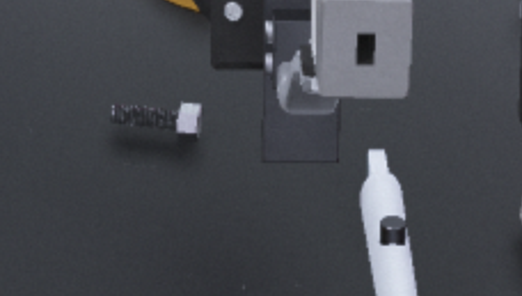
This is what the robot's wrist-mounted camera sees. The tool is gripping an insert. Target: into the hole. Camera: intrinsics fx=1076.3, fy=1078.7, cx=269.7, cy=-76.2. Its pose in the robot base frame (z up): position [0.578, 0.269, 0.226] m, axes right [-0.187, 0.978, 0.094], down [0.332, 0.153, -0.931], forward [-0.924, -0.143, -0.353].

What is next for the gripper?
Tilt the insert's rear end 3° right and 3° closer to the camera, pivoting on its tip. Move the insert 0.3 cm right and 0.9 cm closer to the camera. Then slide it straight in.
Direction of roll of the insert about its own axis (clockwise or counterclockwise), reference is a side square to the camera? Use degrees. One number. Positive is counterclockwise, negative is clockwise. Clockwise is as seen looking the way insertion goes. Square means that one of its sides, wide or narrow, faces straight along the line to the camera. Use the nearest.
-11
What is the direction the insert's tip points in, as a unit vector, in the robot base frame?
[-0.98, -0.17, -0.08]
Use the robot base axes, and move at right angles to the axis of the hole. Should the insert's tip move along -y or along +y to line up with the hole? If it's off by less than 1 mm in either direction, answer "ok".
ok
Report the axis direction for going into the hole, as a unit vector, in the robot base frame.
[-0.97, -0.19, -0.15]
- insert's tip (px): (375, 162)
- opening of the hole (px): (365, 49)
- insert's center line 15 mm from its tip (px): (384, 222)
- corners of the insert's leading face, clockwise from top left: (369, 150), (382, 150), (381, 174), (368, 174)
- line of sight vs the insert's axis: 29°
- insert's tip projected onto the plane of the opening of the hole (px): (360, 107)
